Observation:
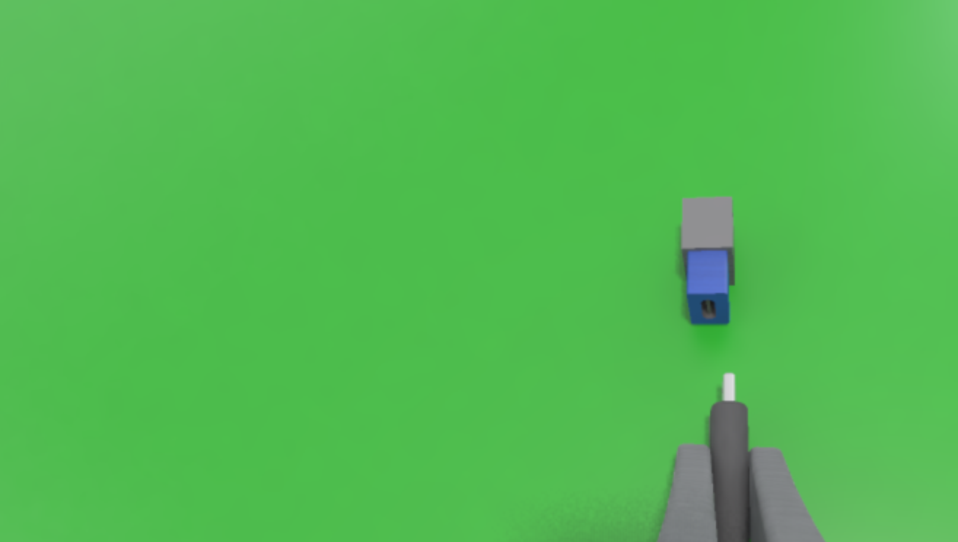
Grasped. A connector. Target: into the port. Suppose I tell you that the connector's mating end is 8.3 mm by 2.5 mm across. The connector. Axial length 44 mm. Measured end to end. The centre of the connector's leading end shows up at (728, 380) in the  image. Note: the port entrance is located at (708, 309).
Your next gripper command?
Turn the connector 6 degrees anticlockwise, as seen from its back end. Shift the connector 4.2 mm to the left. Then push it straight in.
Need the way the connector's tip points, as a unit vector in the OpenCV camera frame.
[0.07, -0.86, 0.50]
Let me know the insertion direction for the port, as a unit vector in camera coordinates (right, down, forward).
[0.07, -0.86, 0.50]
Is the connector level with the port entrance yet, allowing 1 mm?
No
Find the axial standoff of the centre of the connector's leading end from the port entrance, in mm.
17.1
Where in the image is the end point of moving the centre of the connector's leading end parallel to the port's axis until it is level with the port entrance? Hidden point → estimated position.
(727, 308)
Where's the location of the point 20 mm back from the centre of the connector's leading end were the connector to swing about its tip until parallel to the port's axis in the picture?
(728, 473)
